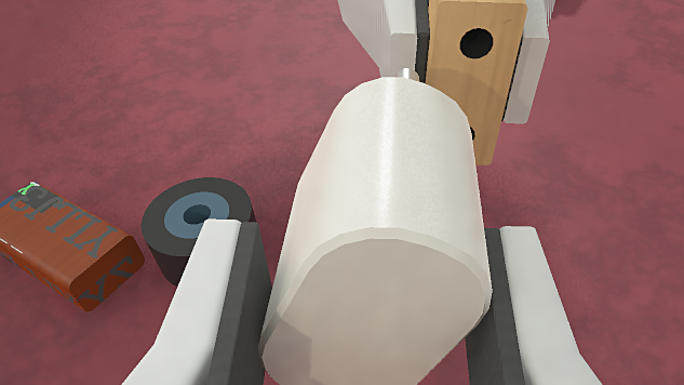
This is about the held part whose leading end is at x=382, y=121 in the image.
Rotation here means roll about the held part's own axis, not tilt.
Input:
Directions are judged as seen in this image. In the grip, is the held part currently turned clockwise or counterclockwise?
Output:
Clockwise

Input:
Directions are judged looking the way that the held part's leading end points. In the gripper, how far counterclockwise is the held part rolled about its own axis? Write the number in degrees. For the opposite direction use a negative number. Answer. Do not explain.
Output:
-24

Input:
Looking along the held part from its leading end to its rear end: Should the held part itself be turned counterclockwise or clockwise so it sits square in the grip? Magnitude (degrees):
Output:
24° clockwise
